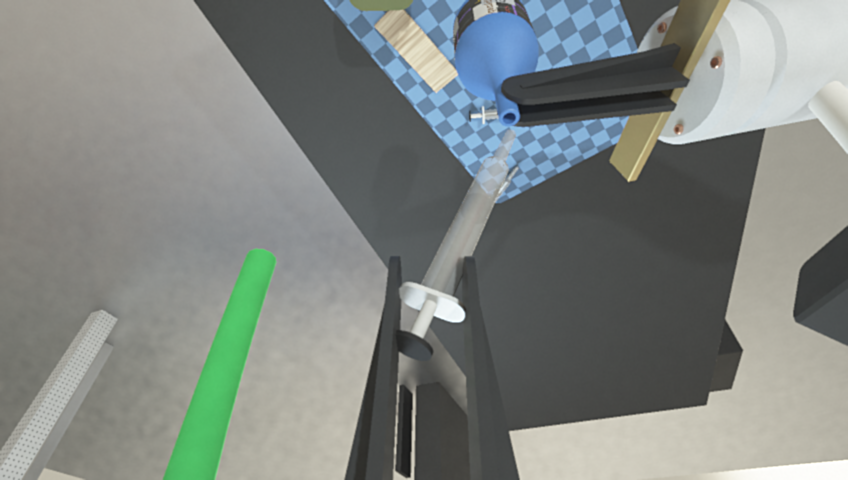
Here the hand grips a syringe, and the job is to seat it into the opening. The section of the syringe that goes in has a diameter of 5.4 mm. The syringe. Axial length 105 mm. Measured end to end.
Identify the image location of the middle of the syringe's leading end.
(511, 133)

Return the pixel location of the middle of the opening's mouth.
(509, 118)

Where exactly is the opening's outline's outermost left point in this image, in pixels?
(502, 120)

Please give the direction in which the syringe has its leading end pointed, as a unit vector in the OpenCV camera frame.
[0.38, -0.70, 0.60]

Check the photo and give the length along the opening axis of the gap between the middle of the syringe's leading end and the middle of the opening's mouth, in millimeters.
9 mm

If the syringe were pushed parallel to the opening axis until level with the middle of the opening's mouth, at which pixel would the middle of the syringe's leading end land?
(508, 122)

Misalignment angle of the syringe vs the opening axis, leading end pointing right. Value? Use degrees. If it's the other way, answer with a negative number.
21

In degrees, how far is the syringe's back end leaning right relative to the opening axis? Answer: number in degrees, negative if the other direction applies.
-21

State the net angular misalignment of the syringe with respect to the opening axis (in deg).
22°
